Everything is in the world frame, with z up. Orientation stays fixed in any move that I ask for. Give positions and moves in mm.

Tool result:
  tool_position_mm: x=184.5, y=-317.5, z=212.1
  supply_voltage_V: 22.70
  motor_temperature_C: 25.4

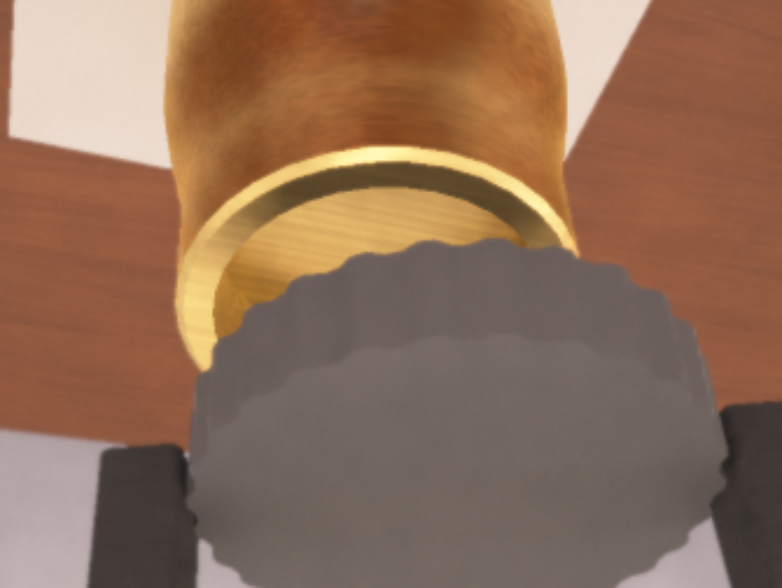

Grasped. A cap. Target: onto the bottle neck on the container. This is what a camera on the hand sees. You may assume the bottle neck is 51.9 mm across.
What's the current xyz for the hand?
x=184.5, y=-317.5, z=212.1
